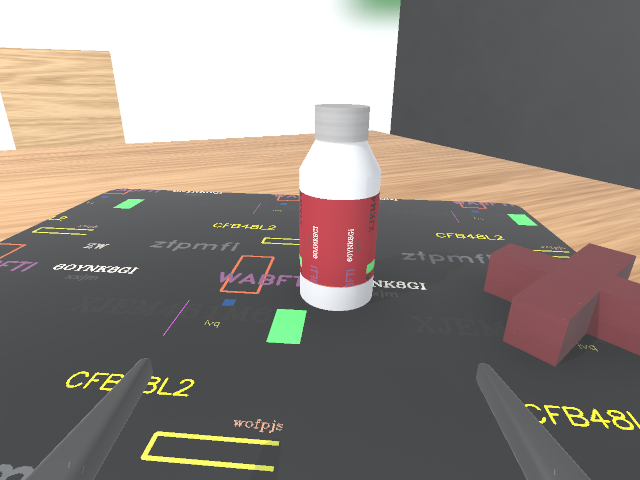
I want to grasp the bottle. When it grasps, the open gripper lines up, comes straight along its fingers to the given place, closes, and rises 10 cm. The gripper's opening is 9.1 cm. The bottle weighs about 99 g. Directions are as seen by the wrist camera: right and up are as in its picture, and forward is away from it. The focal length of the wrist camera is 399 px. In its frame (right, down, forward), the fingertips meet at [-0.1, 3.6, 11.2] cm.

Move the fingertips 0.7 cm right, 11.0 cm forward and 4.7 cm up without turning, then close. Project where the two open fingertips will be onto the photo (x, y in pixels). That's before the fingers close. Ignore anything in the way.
[247, 217] and [411, 220]

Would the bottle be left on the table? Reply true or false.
false
